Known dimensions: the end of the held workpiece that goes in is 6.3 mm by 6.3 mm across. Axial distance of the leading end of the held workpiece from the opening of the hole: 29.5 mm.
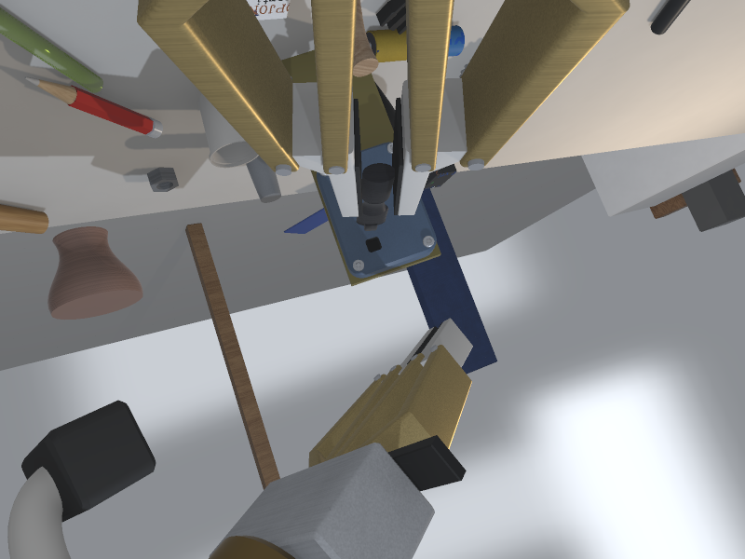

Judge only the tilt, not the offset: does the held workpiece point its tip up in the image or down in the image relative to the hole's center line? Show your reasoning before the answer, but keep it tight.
Tip at [370, 224]
50 mm back along its center line: [375, 195]
If it were straight, that would be at [371, 188]
The difference has a component of 6.7 px down in the image
At about 2.41 px/mm, that's 6.7 / 2.41 = 2.8 mm
Its back end leans asin(2.8 / 50) = 3° that way, so its tip points up in the image
=> up
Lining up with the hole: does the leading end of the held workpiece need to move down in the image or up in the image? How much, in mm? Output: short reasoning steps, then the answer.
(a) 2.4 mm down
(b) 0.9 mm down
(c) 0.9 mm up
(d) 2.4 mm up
Tip at [370, 224], hole at [373, 244]
Gap along the axis ≈ 29.5 mm
Pushed straight in, it lands at [369, 240]
Its miss has a component of 4.3 px up in the image
Scale that way ≈ 1.79 px/mm
Offset = 4.3 / 1.79 = 2.4 mm
=> a
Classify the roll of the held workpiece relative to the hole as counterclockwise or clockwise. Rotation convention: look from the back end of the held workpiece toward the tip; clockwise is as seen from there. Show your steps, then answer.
Across its tip, its midline runs from [363, 225] to [376, 224]
Matched to the hole, that would run from [364, 226] to [376, 222]
So it's rolled about 16° clockwise
=> clockwise
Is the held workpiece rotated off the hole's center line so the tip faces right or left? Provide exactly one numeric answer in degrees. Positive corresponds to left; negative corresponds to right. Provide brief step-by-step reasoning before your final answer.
Tip at [370, 224]
50 mm back along its center line: [375, 195]
If it were straight, that would be at [371, 188]
The difference has a component of 3.3 px right
At about 2.53 px/mm, that's 3.3 / 2.53 = 1.3 mm
Its back end leans asin(1.3 / 50) = 1° that way, so its tip points left
=> 1
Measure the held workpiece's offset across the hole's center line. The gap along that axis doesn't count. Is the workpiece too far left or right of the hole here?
left
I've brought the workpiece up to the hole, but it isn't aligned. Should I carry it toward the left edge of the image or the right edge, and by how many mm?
The right edge, 2.2 mm
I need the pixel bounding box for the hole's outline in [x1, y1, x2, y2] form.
[365, 236, 381, 252]
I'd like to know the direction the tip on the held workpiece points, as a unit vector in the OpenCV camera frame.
[-0.03, 0.12, 0.99]
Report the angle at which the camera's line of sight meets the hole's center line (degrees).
14°
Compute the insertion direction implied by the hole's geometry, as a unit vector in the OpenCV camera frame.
[-0.01, 0.18, 0.98]
